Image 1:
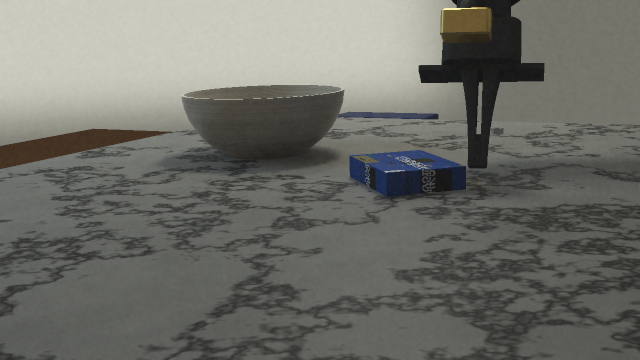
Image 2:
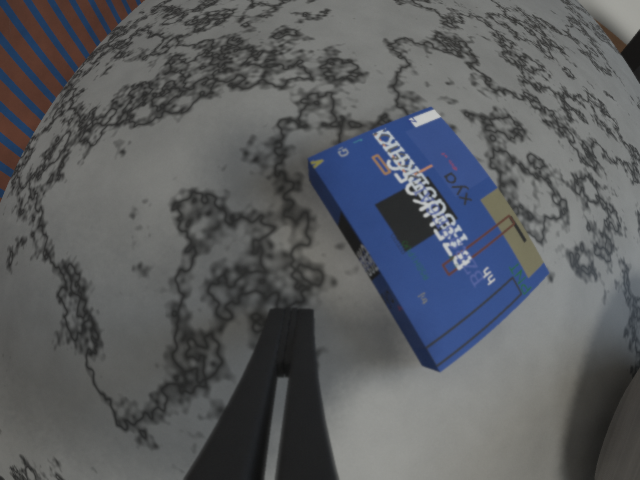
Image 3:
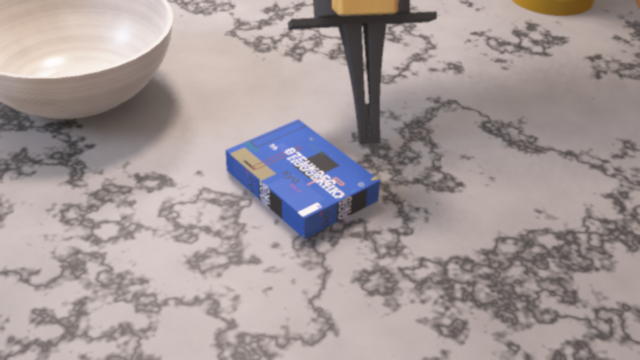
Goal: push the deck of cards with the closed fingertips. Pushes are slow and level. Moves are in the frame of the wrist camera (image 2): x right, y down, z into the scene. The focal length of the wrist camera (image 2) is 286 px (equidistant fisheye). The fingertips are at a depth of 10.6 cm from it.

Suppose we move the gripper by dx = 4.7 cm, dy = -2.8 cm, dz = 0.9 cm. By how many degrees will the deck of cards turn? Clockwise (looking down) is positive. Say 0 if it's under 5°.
0

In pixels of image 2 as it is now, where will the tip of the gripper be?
[408, 240]
